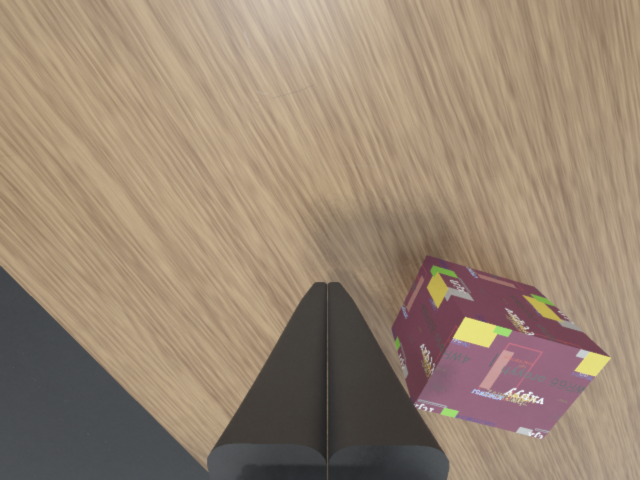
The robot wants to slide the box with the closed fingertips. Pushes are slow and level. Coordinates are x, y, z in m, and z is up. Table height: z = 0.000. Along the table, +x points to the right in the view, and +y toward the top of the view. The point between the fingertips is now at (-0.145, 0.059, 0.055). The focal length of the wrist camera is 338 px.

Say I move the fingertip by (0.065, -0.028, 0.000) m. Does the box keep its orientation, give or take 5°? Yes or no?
Yes

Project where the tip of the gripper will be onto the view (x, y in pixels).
(455, 344)
